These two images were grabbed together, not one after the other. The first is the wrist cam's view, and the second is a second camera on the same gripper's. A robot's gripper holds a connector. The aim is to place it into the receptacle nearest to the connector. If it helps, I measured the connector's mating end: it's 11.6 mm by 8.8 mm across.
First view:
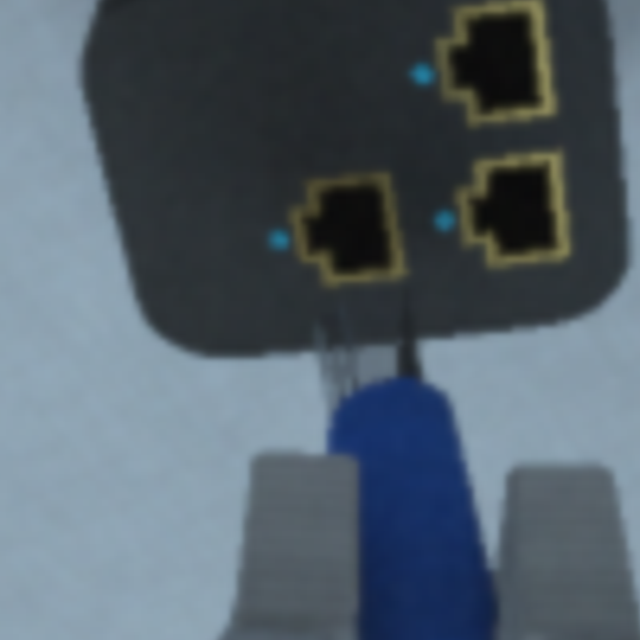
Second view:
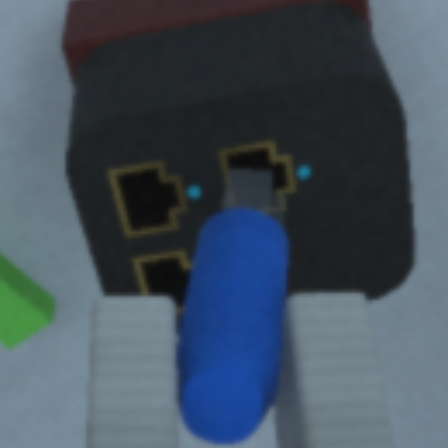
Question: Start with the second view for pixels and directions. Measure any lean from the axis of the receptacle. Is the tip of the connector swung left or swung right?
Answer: It's swung right.
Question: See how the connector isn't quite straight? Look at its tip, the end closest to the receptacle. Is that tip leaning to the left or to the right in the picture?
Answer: Right
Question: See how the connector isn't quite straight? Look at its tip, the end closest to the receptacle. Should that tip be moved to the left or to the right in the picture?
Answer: Left
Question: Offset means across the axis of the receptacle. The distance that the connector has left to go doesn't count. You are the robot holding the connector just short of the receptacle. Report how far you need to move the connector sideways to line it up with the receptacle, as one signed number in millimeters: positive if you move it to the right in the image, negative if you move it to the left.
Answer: +1.1 mm
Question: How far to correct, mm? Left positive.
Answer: -1.1 mm
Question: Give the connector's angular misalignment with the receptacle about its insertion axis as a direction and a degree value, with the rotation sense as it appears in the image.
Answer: clockwise 12 deg
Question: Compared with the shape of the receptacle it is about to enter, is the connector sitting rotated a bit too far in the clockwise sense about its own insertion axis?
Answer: Yes
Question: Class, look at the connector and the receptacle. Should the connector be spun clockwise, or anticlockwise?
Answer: anticlockwise
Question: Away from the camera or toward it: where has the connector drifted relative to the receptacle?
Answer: Toward it
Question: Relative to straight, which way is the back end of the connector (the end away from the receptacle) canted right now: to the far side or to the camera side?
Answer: Camera side
